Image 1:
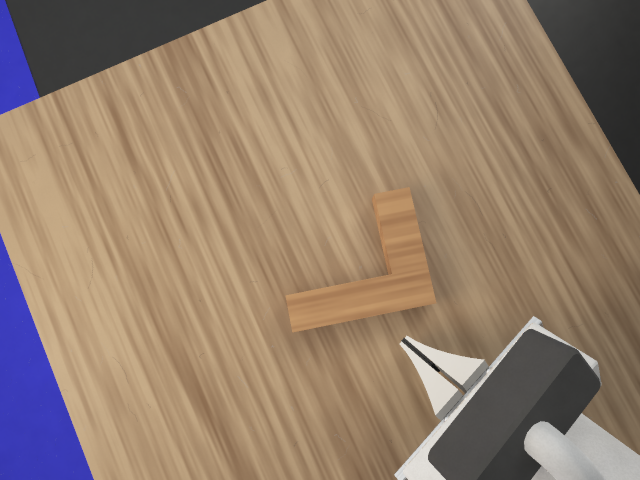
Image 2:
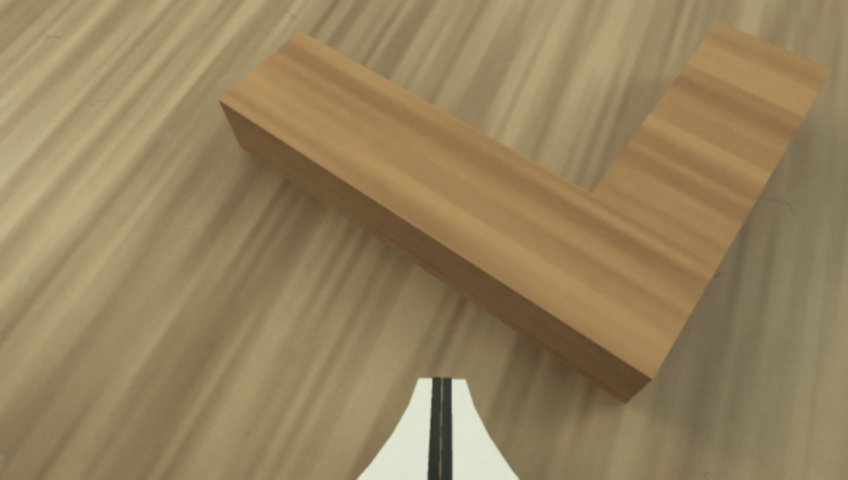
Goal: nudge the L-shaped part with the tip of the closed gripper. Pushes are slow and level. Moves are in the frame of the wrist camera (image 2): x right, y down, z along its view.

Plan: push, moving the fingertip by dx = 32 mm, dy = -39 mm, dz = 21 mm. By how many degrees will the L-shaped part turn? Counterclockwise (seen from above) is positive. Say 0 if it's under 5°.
31

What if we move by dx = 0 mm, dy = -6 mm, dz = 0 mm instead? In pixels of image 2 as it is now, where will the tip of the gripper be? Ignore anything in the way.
(439, 372)

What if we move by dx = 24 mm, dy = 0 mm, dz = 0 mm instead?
(591, 412)

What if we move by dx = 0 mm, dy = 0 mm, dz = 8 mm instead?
(439, 398)
